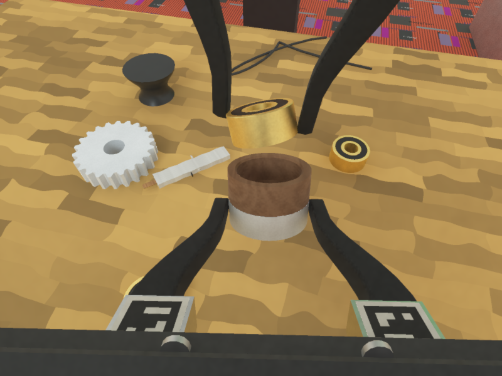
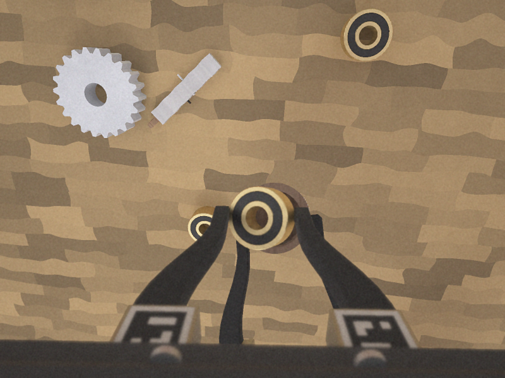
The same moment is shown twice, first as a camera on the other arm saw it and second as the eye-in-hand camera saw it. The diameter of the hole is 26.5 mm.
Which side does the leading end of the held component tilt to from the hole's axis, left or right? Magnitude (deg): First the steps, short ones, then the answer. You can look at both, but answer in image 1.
Leading end at [264, 136]
10 mm back along its center line: [260, 111]
If it were straight, that would be at [265, 111]
The difference has a component of 5.2 px left
At about 2.64 px/mm, that's 5.2 / 2.64 = 2.0 mm
Its back end leans asin(2.0 / 10) = 12° that way, so its leading end points right
Answer: 12° right
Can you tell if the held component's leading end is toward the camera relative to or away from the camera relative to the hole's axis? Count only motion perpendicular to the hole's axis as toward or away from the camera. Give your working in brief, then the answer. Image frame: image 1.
Leading end at [264, 136], hole at [269, 167]
Gap along the axis ≈ 12.9 mm
Pushed straight in, it lands at [264, 166]
Its miss has a component of 1.2 px away from the camera
Scale that way ≈ 0.98 px/mm
Offset = 1.2 / 0.98 = 1.2 mm
Answer: Away
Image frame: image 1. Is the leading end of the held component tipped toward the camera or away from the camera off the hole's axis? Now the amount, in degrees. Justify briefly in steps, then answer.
If it were straight, the held component would be seen about 72° from end-on
It's seen about 74° from end-on
Its back end leans 74 - 72 = 2° away from the camera, so its leading end points toward the camera
Answer: 2° toward
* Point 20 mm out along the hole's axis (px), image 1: [270, 119]
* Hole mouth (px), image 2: [274, 218]
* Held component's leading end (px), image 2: [266, 217]
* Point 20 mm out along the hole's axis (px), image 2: [268, 220]
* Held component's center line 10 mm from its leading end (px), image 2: [258, 217]
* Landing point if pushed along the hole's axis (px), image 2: [269, 215]
